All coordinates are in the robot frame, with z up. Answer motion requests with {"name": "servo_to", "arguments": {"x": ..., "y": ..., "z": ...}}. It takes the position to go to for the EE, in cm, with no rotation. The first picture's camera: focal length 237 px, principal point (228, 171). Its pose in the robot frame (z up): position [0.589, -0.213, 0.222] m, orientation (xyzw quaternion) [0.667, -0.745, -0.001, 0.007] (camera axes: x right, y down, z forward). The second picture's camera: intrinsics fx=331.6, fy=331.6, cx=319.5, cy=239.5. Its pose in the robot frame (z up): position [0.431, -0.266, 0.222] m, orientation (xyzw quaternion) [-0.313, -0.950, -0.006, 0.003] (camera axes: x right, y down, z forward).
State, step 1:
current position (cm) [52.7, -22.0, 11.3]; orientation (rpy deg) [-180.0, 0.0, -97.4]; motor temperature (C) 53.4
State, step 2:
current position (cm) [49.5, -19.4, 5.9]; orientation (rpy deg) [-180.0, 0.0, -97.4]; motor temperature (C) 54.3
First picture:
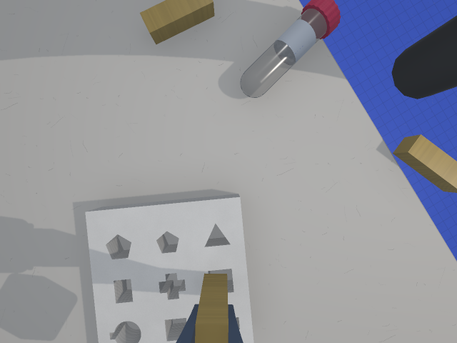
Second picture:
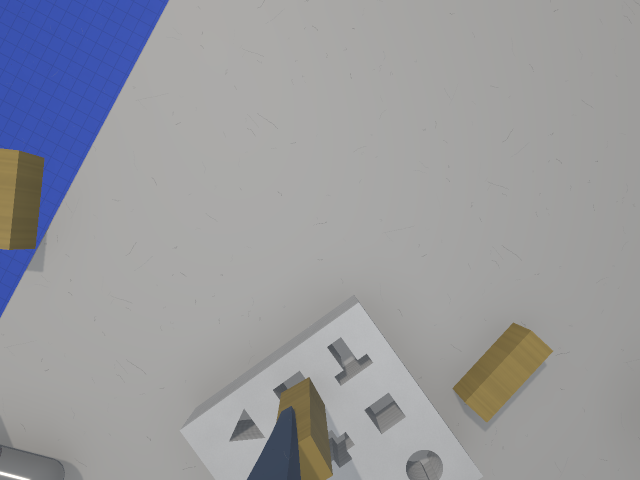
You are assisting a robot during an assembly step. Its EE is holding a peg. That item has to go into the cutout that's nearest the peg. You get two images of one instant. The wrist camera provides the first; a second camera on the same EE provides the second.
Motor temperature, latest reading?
54.3 C

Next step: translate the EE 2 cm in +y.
{"name": "servo_to", "arguments": {"x": 49.5, "y": -17.4, "z": 5.9}}

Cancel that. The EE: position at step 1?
[52.7, -22.0, 11.3]

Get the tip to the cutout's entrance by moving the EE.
{"name": "servo_to", "arguments": {"x": 49.7, "y": -19.9, "z": 5.8}}
